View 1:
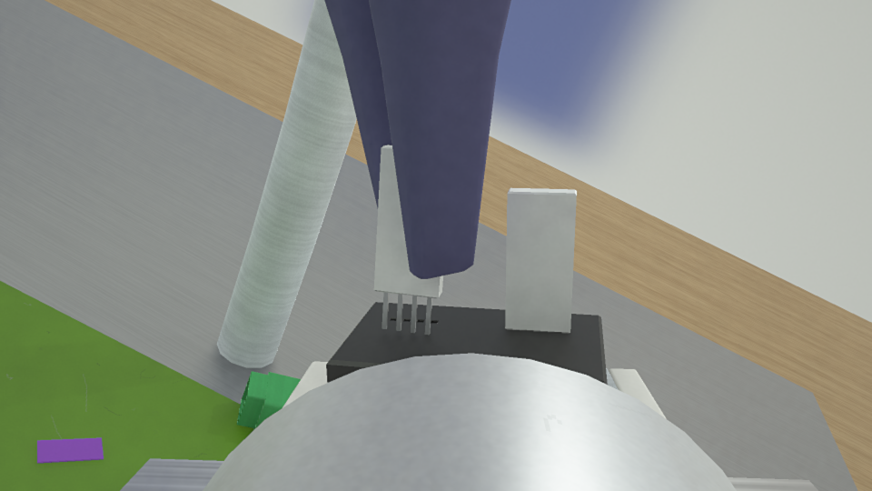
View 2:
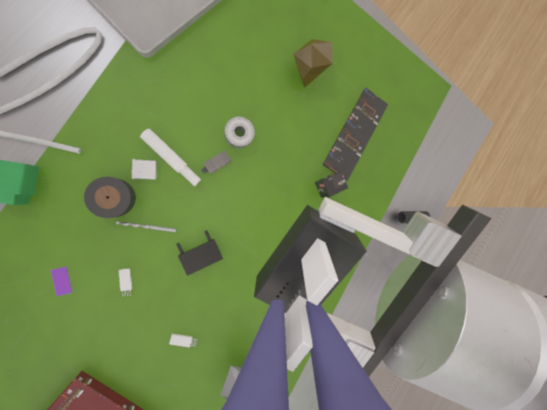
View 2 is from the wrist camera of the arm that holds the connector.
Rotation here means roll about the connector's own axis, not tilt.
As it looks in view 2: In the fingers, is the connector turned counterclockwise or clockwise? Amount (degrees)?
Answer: clockwise, 31 deg

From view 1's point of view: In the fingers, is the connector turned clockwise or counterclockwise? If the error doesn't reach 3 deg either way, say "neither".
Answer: clockwise

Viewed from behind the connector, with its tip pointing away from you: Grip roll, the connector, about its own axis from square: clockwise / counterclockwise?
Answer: clockwise
